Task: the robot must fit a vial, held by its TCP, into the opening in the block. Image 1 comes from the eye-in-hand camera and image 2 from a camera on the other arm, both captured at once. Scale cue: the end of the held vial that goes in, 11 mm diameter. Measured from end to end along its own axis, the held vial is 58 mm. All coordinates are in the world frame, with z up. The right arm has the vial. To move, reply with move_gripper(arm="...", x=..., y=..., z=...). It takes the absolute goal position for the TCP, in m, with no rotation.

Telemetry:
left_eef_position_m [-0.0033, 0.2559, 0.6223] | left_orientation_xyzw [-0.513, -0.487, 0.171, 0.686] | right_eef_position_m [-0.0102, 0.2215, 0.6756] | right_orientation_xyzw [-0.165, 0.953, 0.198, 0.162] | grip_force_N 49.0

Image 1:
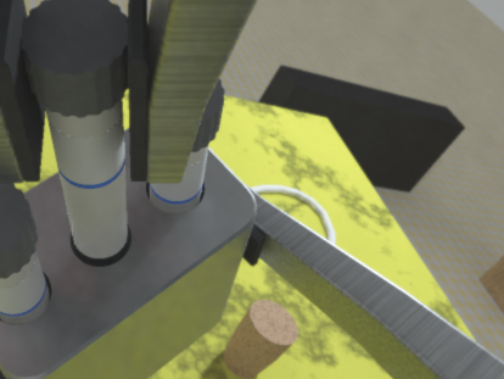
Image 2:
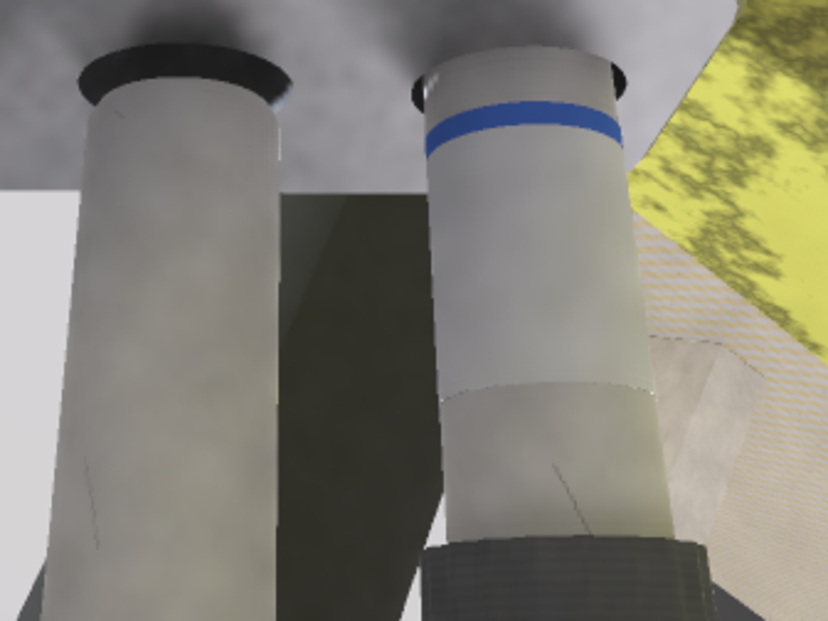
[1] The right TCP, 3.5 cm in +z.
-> move_gripper(arm="right", x=-0.0102, y=0.2215, z=0.7106)
